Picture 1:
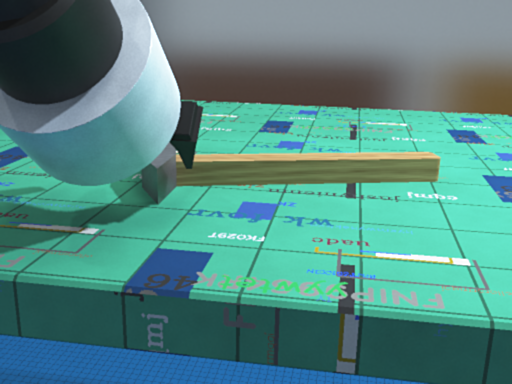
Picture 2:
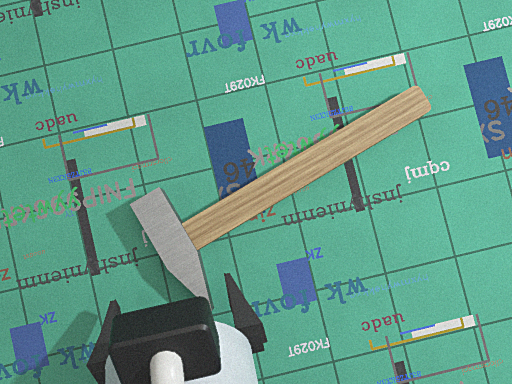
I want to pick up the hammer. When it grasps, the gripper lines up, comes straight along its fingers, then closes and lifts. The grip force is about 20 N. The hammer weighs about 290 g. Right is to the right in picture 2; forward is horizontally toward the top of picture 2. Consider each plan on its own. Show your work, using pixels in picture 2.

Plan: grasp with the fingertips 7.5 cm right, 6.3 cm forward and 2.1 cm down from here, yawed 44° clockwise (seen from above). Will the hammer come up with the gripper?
Open fingertips: (243, 168) and (333, 221)
Their height above the table: 0.2 cm
Way in: a finger hits the hammer at (223, 198).
Answer: No.

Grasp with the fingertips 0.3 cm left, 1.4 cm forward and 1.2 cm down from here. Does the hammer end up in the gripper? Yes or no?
Open fingertips: (117, 280) and (221, 255)
Their height above the table: 1.1 cm
Way in: clear.
The fingers overlap it by 2.4 cm from their tips.
Width at the pads: 2.1 cm
Once gripped, the pads press on it about 10° from head-on.
Weight: about 290 g
Center of mass: (190, 232)
The pads can hold that.
Answer: Yes
